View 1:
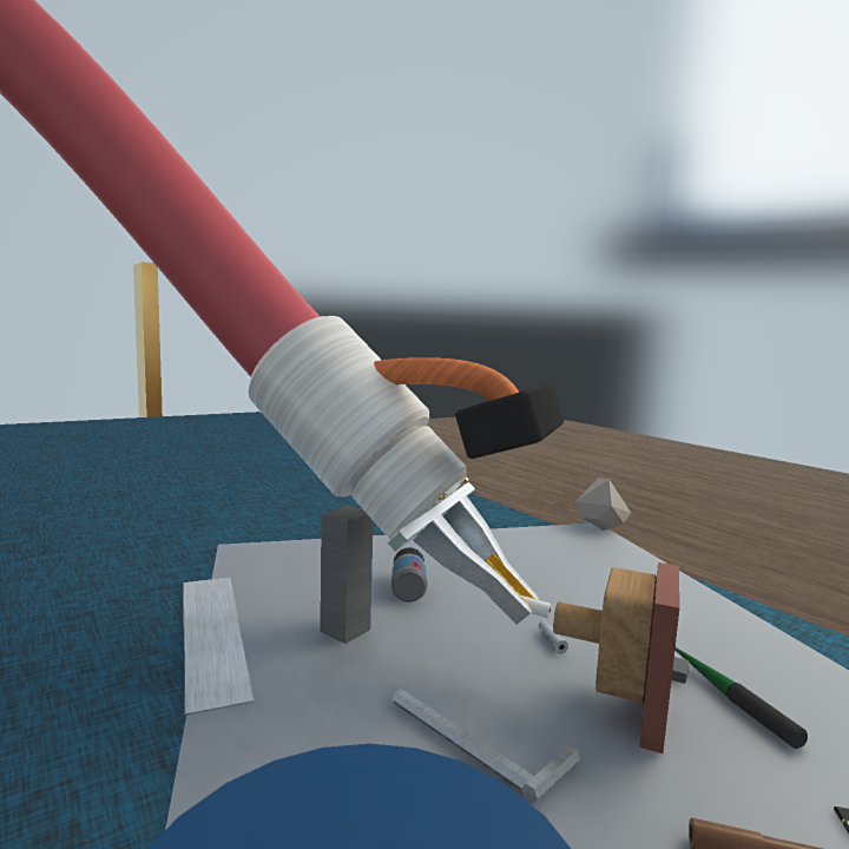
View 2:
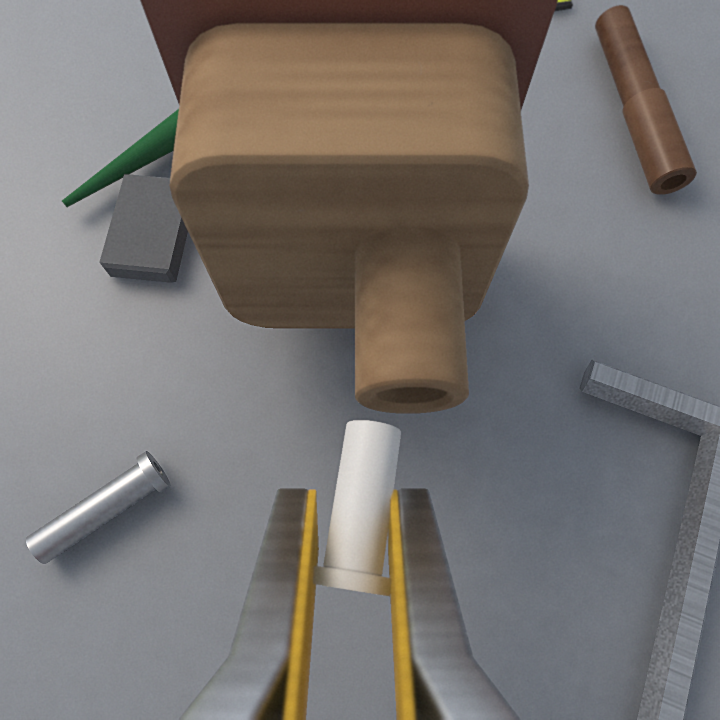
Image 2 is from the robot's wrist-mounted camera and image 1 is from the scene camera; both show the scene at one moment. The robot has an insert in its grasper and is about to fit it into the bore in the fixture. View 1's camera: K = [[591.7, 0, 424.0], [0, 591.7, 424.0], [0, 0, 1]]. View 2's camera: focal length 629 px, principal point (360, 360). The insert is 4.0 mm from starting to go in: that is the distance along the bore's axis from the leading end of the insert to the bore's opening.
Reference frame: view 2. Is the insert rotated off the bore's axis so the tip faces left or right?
right

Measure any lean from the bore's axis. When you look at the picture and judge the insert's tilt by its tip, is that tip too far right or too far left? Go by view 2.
The tip is too far right.

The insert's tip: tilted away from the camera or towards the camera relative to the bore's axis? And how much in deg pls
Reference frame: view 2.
away, 0.6°
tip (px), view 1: (549, 611)
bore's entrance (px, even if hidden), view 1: (555, 617)
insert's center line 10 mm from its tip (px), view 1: (530, 605)
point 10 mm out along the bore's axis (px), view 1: (535, 612)
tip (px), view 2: (373, 428)
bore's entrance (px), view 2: (411, 399)
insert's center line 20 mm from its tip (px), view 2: (350, 587)
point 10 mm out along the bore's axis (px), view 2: (413, 474)
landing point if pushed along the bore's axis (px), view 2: (373, 399)
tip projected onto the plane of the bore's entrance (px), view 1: (557, 613)
